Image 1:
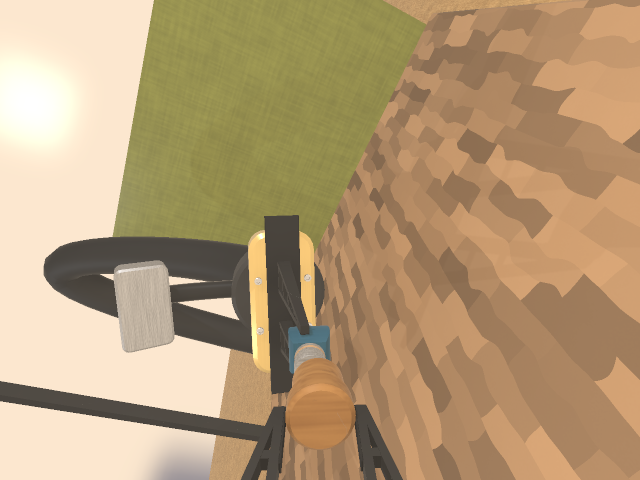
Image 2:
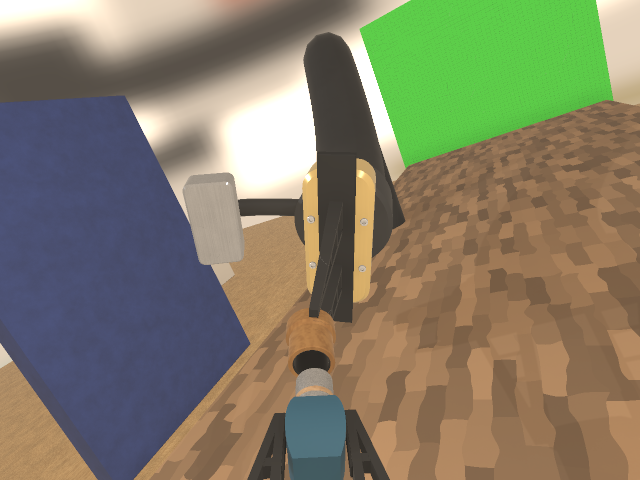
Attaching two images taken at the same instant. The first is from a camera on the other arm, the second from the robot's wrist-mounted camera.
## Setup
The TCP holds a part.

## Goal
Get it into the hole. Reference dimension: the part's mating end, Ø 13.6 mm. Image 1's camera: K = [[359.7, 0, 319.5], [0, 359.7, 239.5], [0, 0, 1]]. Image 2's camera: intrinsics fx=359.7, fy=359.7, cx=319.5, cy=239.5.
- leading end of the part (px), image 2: [314, 380]
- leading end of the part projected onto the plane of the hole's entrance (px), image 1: [311, 384]
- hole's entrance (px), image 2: [311, 364]
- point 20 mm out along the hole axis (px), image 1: [315, 359]

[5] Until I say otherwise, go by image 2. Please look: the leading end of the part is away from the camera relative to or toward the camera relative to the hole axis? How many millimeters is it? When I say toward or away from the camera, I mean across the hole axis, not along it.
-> toward, 2.5 mm

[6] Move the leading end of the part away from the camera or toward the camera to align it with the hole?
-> away
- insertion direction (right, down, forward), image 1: [0.05, 0.10, -0.99]
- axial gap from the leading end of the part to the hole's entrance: 10.5 mm
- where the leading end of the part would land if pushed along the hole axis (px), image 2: [313, 359]
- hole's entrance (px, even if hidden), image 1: [317, 381]

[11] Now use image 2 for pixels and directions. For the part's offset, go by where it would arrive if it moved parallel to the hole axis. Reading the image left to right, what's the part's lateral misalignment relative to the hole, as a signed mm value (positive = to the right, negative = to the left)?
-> +0.8 mm
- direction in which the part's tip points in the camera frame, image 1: [0.05, 0.10, -0.99]

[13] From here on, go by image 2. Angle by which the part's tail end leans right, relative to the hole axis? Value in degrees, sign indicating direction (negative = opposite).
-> 0.0
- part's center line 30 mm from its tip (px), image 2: [316, 460]
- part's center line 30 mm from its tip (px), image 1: [309, 342]
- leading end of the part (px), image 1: [310, 371]
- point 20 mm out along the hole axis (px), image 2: [312, 407]

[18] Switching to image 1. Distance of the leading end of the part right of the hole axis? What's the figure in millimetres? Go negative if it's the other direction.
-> -2.5

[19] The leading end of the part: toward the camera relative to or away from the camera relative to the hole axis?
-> away

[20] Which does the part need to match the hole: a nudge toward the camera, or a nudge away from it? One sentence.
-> It needs a nudge toward the camera.
